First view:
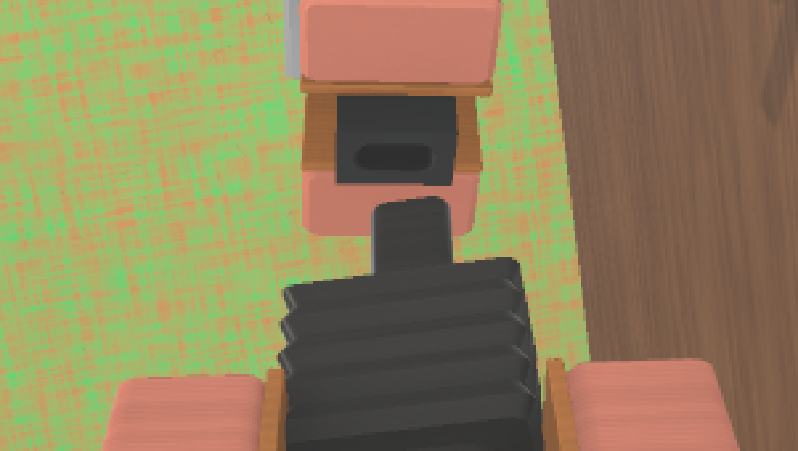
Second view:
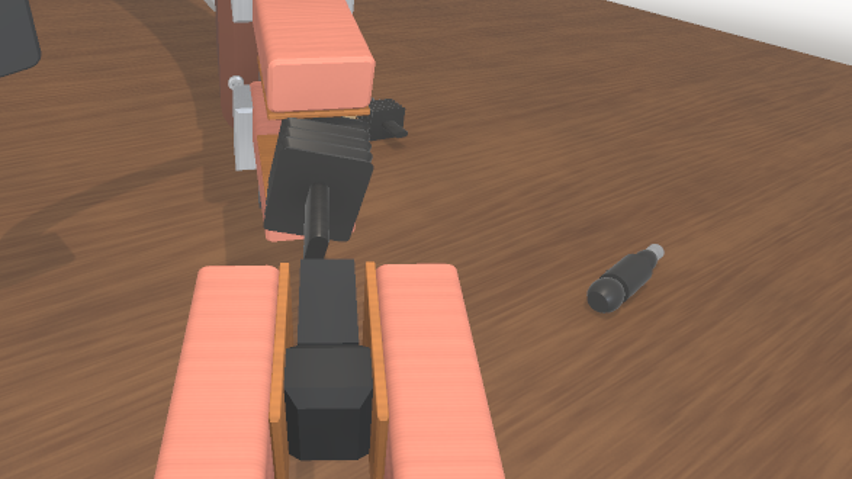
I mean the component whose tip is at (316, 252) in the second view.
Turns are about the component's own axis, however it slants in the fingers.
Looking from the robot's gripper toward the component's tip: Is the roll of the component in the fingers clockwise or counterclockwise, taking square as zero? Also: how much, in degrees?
9° counterclockwise

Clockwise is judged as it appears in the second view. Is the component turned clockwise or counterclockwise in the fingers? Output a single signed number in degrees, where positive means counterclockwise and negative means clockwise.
-9

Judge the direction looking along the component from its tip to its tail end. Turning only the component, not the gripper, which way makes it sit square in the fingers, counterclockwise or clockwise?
Counterclockwise
